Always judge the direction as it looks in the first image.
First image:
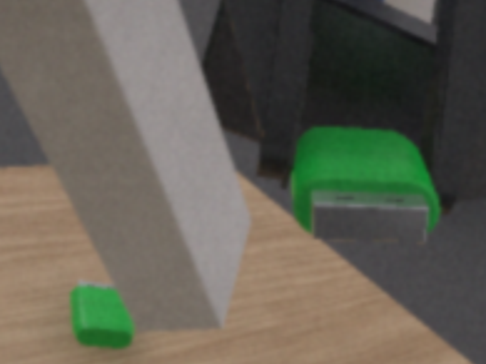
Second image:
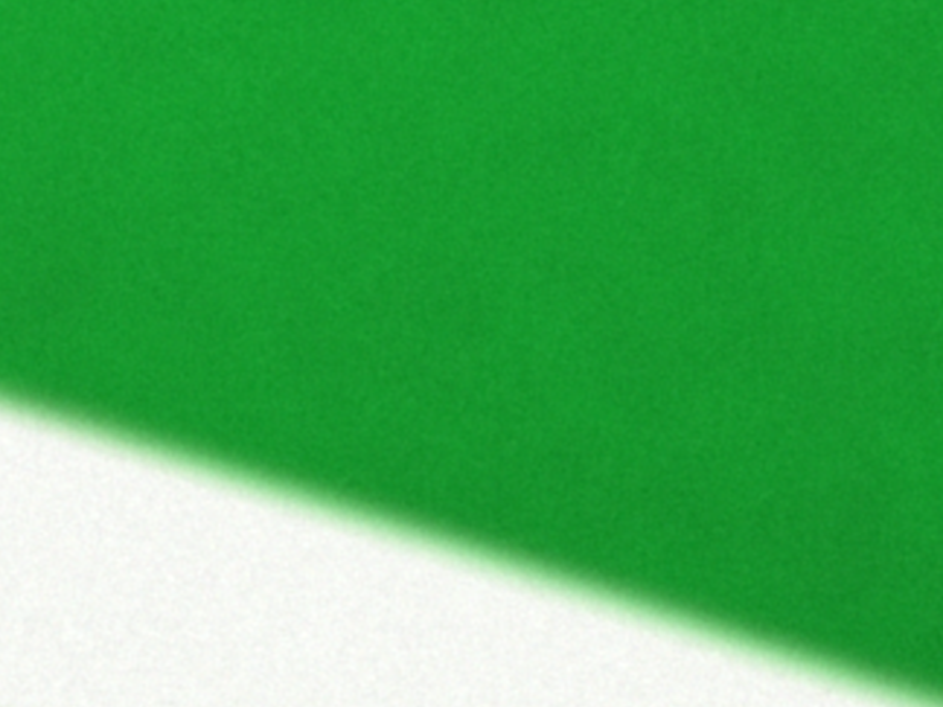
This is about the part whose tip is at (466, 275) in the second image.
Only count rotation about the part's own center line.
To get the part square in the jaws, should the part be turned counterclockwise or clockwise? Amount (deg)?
9.9° clockwise
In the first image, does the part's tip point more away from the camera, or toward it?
toward
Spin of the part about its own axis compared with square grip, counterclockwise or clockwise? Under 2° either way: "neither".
counterclockwise
